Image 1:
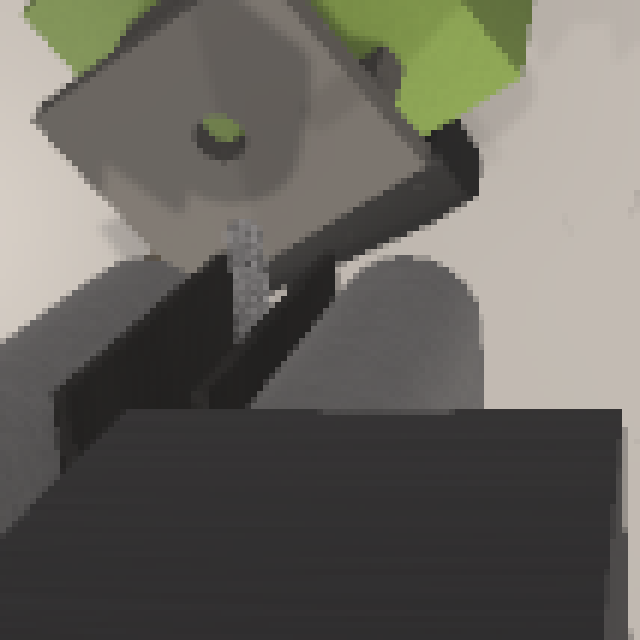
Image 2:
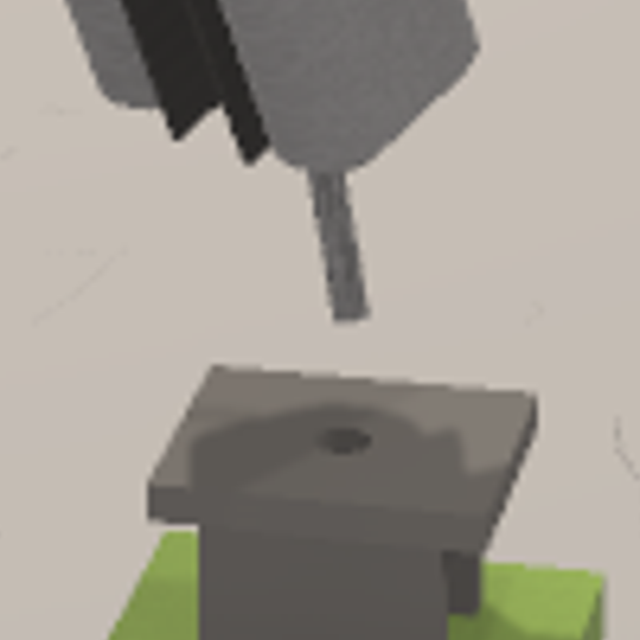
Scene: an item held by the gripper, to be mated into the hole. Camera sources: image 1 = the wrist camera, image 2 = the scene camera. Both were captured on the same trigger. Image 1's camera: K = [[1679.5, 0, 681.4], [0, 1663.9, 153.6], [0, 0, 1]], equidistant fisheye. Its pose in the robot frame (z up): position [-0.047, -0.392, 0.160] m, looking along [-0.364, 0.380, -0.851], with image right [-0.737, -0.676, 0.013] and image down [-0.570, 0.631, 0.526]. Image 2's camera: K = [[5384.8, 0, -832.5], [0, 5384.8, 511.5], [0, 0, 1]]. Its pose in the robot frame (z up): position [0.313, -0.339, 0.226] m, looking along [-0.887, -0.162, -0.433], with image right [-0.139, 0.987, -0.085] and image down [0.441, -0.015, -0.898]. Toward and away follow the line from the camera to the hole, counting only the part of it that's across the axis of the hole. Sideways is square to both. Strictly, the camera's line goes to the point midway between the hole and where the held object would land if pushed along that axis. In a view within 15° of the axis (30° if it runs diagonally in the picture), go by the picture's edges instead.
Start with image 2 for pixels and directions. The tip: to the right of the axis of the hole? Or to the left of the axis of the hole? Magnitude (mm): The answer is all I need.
right, 1 mm
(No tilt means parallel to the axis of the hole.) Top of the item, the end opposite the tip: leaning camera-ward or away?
Away
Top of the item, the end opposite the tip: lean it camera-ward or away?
Camera-ward
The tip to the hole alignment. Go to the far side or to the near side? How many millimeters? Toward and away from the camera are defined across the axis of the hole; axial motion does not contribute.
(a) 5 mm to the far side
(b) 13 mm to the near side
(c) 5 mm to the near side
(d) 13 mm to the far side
c
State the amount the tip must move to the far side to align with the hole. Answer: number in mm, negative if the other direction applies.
-5
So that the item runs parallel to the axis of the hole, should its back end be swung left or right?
right
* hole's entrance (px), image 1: (220, 138)
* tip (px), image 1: (243, 233)
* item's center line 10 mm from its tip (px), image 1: (252, 308)
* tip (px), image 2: (351, 318)
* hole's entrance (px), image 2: (342, 440)
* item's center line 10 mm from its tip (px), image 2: (329, 192)
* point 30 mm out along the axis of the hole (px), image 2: (346, 75)
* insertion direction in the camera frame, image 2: [0.08, 0.90, 0.43]
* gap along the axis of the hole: 8 mm
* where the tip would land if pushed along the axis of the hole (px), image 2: (350, 412)
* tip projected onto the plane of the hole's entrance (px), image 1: (263, 179)
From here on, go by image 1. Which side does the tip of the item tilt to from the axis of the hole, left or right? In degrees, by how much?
left, 14°
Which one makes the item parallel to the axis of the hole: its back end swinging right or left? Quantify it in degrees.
left, 14°
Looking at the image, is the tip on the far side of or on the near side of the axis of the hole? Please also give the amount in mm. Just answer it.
far side, 2 mm
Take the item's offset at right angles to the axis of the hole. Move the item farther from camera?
No
